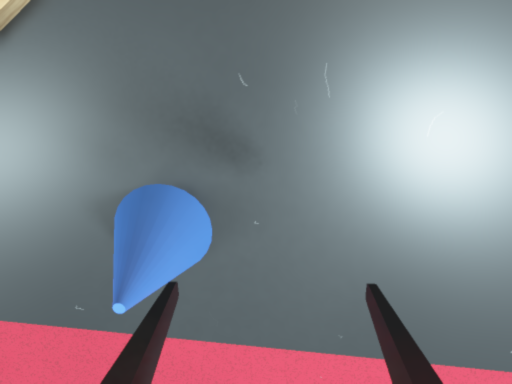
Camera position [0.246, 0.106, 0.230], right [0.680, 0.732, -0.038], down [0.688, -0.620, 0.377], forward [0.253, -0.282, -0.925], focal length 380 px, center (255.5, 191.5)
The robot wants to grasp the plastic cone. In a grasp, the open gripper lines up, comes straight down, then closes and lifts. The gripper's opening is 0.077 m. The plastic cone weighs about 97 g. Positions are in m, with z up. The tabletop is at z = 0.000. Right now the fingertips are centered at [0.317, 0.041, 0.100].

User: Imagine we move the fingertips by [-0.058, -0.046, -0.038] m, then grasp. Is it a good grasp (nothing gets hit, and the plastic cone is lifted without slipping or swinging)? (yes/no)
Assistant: no
